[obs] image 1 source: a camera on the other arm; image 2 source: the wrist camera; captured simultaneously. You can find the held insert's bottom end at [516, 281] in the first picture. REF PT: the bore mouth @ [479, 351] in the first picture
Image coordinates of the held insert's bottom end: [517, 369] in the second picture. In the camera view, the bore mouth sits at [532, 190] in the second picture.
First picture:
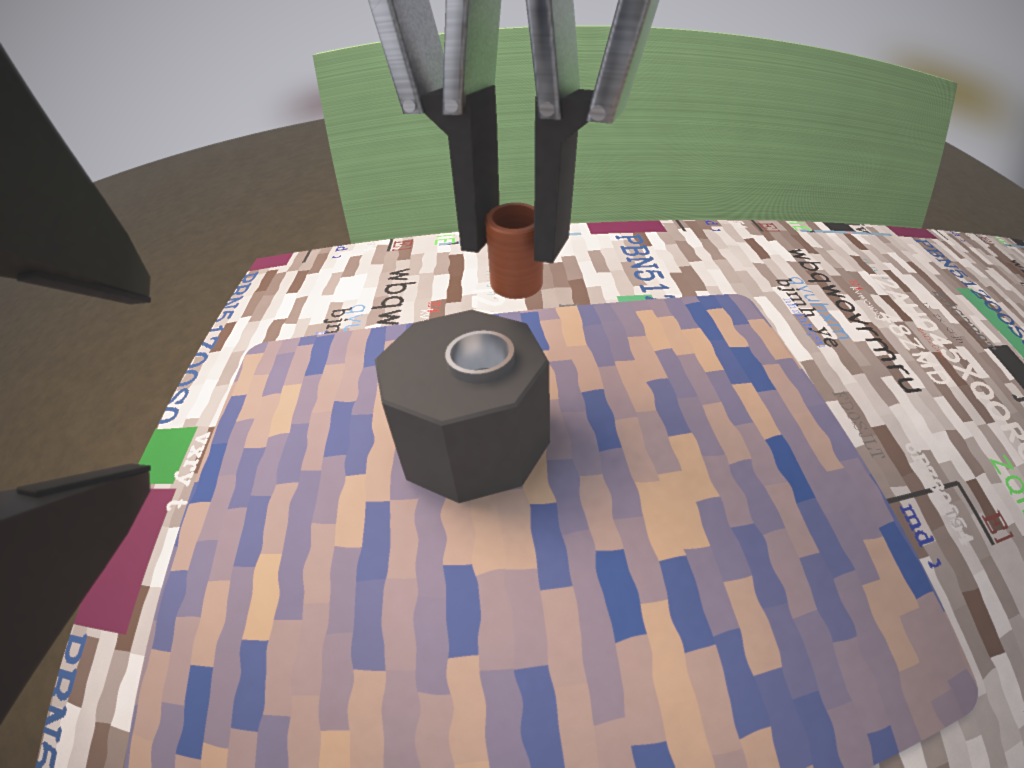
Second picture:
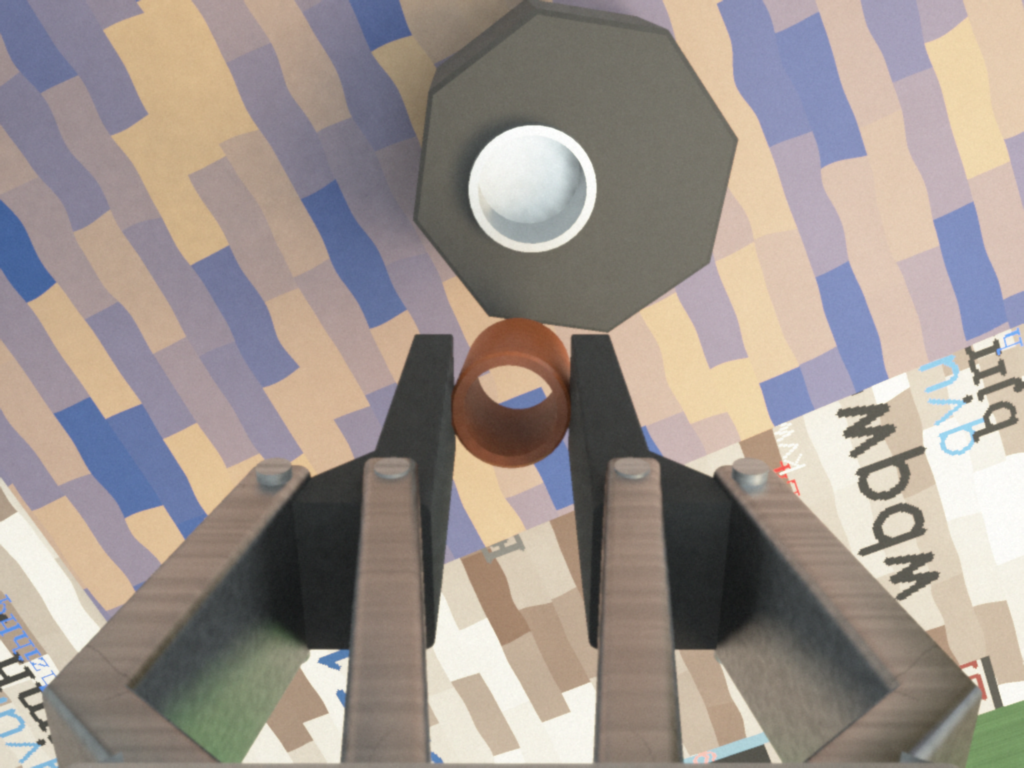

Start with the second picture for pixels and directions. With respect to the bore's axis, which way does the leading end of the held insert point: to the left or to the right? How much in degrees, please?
3° right

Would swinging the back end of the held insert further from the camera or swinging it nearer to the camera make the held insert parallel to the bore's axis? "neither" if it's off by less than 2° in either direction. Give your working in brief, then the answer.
Leading end at [517, 369]
30 mm back along its center line: [509, 411]
If it were straight, that would be at [524, 435]
The difference has a component of 24.3 px nearer to the camera
At about 5.41 px/mm, that's 24.3 / 5.41 = 4.5 mm
Its back end leans asin(4.5 / 30) = 9° that way, so its leading end points further from the camera
So: further

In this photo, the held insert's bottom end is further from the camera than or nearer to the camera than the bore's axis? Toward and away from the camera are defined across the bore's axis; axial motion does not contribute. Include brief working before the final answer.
The second picture: leading end at [517, 369], bore at [532, 190]
The first picture: leading end at [516, 281], bore at [479, 351]
Let g be the gap along the axis, d the offset away from the second picture's camera, and s the offset to the right in the second picture
s ≈ -7.6 mm
In the second picture it looks 32.9 mm out along the axis: 0.21 g + 0.97 d + 0.08 s = 32.9
In the first picture it looks 24.9 mm out along the axis: 0.79 g + 0.58 d + 0.19 s = 24.9
Solving: g = 9.5 mm, d = 32.5 mm
So: further

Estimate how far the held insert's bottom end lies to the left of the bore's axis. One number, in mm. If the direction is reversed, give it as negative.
+7.6

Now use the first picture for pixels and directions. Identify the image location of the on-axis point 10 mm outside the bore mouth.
[476, 328]

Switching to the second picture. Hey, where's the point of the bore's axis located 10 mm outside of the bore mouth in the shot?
[535, 202]

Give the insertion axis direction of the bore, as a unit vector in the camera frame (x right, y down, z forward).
[-0.03, -0.38, 0.92]

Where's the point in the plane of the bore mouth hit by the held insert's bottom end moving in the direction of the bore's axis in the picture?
[516, 352]

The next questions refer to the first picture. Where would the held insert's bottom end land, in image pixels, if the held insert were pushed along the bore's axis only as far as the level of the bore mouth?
[517, 302]

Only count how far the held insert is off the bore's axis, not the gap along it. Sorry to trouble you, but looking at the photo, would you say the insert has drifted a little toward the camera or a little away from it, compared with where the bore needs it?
away

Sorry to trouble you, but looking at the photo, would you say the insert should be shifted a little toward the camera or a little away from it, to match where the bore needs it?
toward

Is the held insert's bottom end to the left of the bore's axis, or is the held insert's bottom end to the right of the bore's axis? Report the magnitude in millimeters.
15.8 mm right

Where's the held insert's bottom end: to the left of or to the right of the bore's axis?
right
